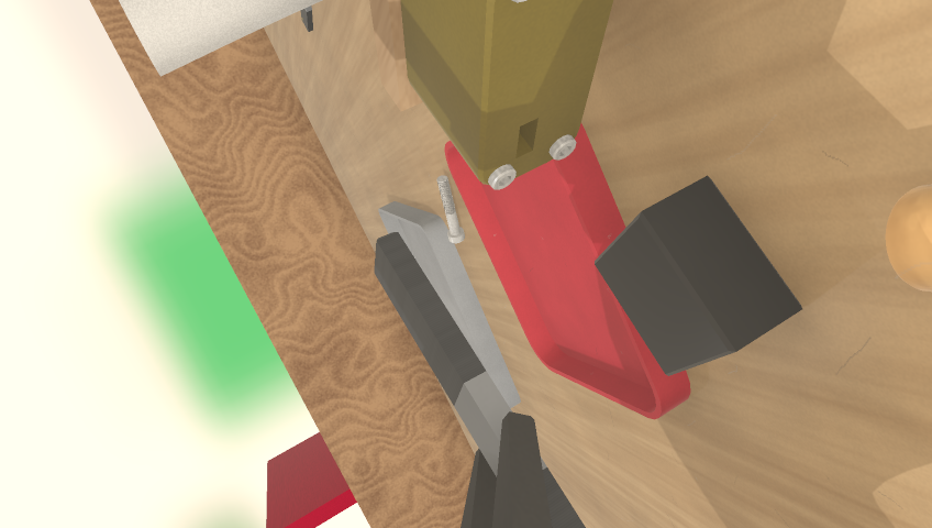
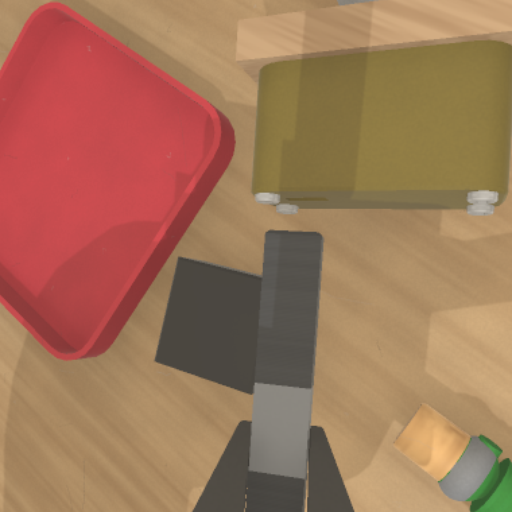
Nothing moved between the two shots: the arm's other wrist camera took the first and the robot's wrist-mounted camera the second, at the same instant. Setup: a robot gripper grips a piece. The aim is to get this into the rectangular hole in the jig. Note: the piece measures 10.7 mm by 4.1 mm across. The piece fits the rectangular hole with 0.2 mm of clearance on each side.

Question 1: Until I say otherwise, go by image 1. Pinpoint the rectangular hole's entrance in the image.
(526,138)

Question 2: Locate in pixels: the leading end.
(383,249)

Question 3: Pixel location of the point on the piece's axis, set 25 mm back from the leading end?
(456,368)

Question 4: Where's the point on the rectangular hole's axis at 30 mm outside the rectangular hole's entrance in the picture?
(610,246)

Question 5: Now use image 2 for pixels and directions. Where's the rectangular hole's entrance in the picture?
(306,199)

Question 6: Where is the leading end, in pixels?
(295,231)

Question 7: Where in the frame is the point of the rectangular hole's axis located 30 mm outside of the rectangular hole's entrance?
(299,310)

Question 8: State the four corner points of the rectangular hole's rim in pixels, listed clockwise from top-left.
(284,197), (325,197), (329,200), (289,200)

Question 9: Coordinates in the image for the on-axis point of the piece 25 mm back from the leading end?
(285,363)

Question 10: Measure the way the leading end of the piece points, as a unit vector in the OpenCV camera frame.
[0.07, -1.00, 0.00]

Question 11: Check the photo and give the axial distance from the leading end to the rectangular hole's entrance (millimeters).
13.9

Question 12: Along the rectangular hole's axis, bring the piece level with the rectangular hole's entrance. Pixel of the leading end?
(299,159)

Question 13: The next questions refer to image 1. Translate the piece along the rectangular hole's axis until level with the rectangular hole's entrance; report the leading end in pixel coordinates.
(348,192)

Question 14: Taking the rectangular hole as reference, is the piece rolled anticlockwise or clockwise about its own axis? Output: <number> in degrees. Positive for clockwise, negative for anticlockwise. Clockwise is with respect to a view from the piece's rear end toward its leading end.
9

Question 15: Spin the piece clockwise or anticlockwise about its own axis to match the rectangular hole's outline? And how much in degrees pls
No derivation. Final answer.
9 deg anticlockwise

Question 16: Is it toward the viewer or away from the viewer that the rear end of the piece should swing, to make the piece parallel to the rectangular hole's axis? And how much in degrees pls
1 deg toward

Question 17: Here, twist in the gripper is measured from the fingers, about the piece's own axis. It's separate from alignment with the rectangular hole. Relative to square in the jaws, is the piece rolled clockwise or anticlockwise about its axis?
anticlockwise

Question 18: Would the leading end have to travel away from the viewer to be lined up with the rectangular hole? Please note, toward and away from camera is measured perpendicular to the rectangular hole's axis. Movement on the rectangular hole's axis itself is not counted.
yes

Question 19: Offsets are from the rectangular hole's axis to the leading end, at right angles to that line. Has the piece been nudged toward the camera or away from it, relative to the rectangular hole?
Toward it
